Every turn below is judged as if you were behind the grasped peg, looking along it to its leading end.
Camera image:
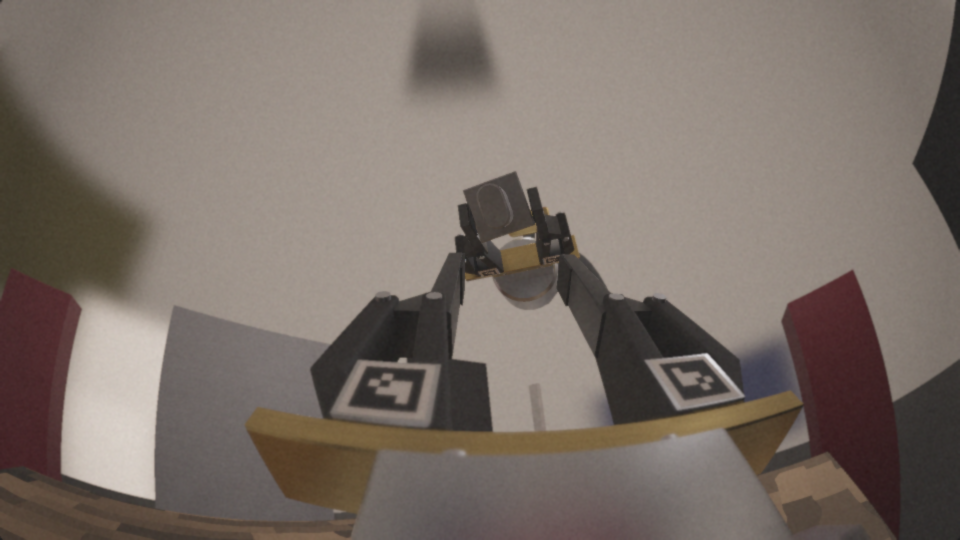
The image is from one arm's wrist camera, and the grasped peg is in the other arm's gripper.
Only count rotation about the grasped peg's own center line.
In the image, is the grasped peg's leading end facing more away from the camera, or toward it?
Toward
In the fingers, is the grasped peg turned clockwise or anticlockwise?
Clockwise
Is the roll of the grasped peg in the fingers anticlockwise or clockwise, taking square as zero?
Clockwise
